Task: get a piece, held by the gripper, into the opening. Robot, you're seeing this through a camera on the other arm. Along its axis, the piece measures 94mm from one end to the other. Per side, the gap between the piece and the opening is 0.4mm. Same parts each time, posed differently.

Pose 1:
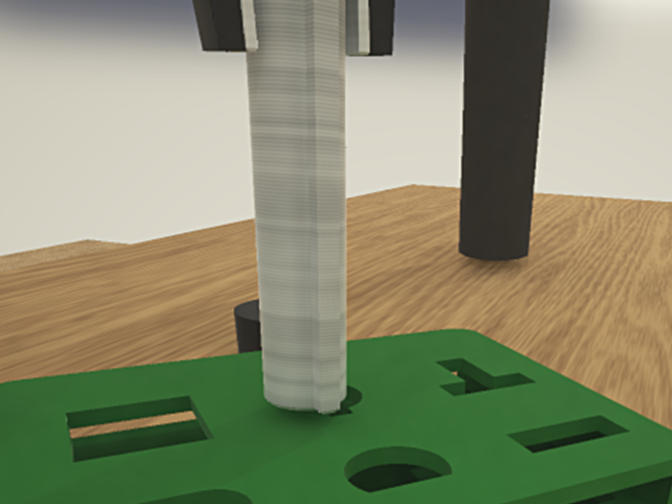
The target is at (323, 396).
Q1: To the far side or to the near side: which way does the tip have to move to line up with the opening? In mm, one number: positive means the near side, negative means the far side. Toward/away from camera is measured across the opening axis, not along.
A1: -9
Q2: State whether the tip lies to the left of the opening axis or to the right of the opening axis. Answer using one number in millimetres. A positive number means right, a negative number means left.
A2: -4
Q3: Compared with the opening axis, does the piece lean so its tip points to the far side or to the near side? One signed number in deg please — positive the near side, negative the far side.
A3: 3.3
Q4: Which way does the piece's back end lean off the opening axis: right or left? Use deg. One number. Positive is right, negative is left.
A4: 1.9

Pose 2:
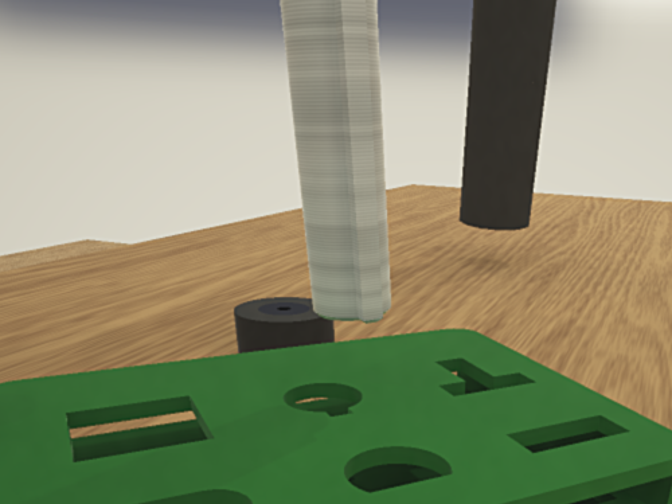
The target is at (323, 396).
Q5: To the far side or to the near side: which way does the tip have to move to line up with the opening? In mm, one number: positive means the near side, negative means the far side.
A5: 3
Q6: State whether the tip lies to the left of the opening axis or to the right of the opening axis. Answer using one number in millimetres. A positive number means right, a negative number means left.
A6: 8
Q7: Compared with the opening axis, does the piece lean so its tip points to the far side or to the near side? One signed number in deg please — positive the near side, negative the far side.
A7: -1.2
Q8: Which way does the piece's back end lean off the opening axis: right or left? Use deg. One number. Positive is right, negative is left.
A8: -3.0

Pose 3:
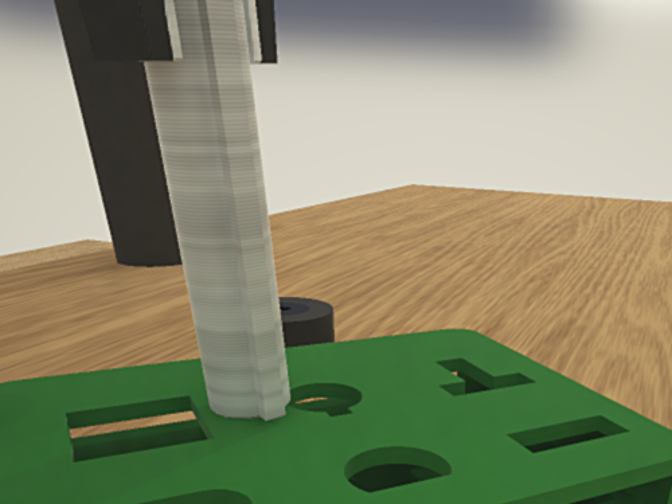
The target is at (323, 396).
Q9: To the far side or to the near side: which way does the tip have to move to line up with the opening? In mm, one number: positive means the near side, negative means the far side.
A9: -4
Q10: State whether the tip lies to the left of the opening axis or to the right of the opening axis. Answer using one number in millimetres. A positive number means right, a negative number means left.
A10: -17
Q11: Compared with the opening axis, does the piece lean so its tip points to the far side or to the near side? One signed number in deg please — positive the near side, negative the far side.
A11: -2.1
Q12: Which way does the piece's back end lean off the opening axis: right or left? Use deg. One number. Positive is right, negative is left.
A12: -2.3

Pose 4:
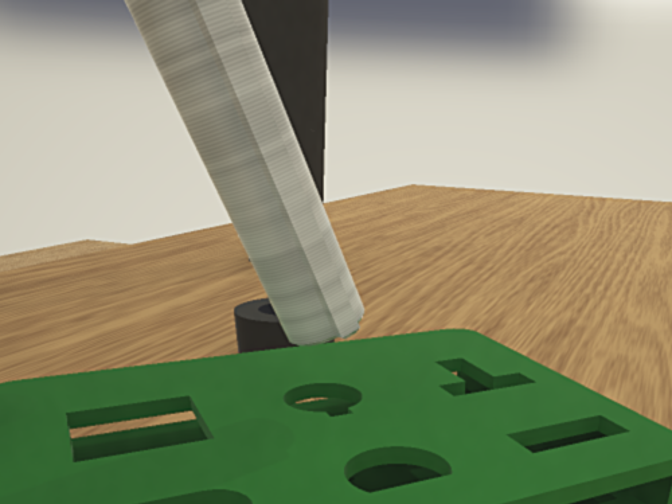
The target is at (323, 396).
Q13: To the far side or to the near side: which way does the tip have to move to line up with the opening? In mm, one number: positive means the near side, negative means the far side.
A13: -5
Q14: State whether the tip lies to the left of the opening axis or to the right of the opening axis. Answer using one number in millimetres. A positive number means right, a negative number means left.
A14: 2
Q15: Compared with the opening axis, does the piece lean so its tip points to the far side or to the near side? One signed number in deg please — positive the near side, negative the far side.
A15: -4.3
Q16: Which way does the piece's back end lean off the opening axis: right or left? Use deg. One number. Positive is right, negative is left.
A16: -20.7

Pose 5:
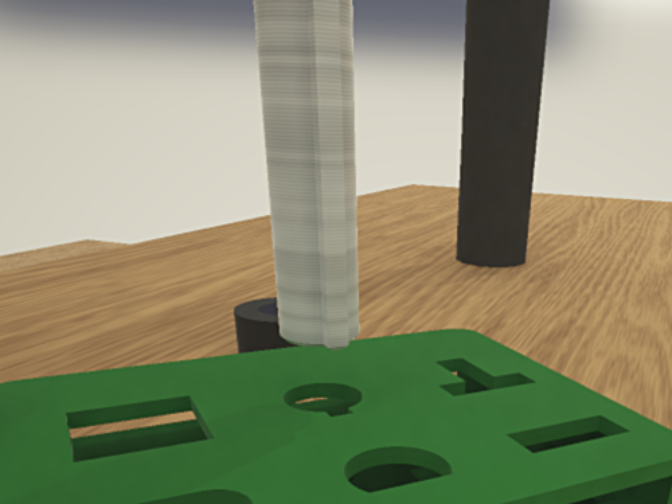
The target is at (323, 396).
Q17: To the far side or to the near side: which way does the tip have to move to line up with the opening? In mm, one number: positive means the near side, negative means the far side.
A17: 0
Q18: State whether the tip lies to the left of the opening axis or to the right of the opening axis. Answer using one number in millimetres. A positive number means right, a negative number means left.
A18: 0
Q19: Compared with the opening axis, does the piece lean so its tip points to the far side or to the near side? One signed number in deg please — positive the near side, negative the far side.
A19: 0.0
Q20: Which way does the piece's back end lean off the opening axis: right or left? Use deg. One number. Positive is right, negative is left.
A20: 0.0

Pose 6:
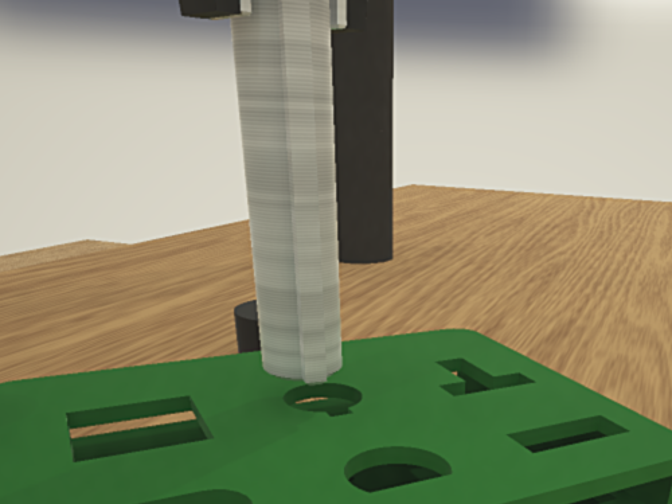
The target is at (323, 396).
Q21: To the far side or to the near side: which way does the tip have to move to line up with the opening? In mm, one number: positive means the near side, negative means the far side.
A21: -1
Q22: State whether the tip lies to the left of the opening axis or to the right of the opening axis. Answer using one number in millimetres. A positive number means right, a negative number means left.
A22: -4
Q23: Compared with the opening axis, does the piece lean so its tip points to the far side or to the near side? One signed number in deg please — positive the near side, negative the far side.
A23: 0.0
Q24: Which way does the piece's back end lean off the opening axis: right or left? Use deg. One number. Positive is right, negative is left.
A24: 0.0

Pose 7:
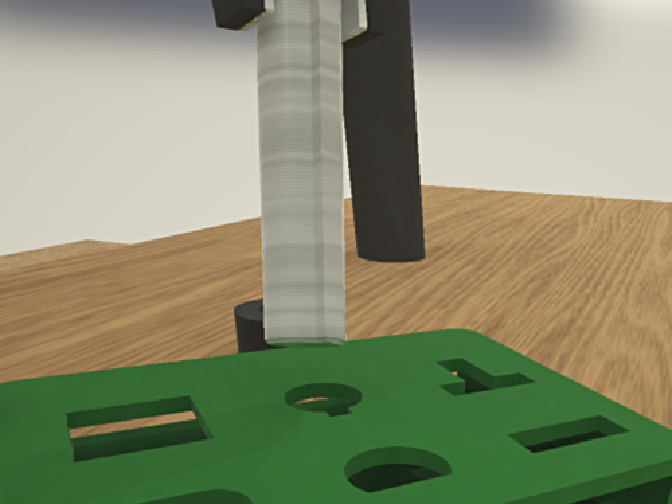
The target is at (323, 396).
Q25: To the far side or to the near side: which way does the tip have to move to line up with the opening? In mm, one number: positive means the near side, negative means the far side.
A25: -3
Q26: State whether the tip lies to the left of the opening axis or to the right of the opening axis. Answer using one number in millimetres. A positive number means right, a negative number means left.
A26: -3
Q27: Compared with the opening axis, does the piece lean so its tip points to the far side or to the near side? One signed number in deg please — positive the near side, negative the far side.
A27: 21.2
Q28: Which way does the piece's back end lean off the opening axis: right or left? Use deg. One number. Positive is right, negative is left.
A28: 2.0
